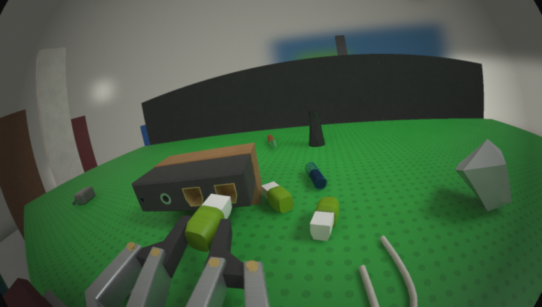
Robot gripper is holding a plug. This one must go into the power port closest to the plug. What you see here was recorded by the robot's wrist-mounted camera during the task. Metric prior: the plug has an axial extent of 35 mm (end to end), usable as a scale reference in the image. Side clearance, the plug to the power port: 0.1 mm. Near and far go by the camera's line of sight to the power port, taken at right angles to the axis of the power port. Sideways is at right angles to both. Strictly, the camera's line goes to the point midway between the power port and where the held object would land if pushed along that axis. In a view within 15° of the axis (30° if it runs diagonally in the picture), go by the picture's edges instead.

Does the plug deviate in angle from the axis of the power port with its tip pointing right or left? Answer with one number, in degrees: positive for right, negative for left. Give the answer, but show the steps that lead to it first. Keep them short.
Tip at (222, 204)
30 mm back along its center line: (201, 235)
If it were straight, that would be at (209, 233)
The difference has a component of 7.1 px left
At about 1.91 px/mm, that's 7.1 / 1.91 = 3.7 mm
Its back end leans asin(3.7 / 30) = 7° that way, so its tip points right
Answer: +7

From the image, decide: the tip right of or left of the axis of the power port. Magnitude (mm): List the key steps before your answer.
Tip at (222, 204), power port at (226, 194)
Gap along the axis ≈ 13.3 mm
Pushed straight in, it lands at (226, 194)
Its miss has a component of 0.1 px right
Scale that way ≈ 1.41 px/mm
Offset = 0.1 / 1.41 = 0.1 mm
Answer: Right, 0.1 mm

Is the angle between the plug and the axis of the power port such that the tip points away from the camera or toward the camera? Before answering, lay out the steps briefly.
If it were straight, the plug would be seen about 35° from end-on
It's seen about 44° from end-on
Its back end leans 44 - 35 = 9° away from the camera, so its tip points toward the camera
Answer: Toward

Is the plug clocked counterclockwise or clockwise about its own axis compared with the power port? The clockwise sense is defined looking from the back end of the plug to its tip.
Clockwise

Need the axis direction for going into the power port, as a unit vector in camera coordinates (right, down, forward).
[0.01, -0.29, 0.96]

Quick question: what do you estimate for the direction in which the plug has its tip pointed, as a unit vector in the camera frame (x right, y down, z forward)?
[0.18, -0.35, 0.92]

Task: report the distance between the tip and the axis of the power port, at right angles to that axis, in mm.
0.1 mm
